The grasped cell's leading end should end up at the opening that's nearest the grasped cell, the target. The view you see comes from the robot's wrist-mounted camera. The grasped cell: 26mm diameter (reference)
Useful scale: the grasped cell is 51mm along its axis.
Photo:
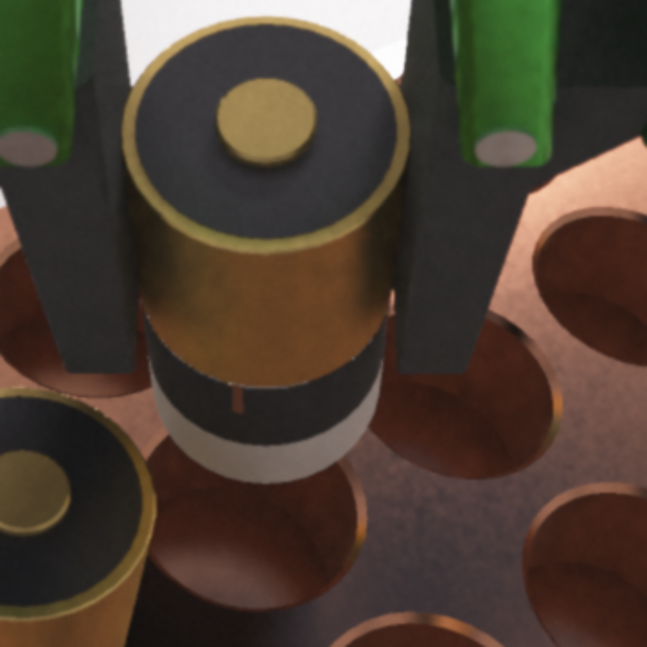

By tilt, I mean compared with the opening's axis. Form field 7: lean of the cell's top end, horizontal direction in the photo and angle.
Left, 7°
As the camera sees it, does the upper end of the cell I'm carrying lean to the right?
No
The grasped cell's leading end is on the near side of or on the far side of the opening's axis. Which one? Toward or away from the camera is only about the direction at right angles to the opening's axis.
far side
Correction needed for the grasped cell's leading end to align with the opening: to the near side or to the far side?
near side
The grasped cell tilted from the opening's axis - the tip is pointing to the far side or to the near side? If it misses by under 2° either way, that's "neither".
far side
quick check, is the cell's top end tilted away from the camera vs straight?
no
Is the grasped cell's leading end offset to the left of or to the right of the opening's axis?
left
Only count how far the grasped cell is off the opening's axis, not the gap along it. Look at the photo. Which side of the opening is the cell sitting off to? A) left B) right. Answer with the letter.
A
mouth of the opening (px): [249, 502]
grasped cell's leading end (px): [265, 379]
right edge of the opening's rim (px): [356, 536]
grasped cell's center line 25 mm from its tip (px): [265, 269]
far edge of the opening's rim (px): [276, 414]
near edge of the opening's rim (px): [219, 598]
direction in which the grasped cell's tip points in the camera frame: [0.00, 0.52, 0.85]
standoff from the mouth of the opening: 18 mm
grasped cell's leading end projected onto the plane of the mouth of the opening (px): [240, 463]
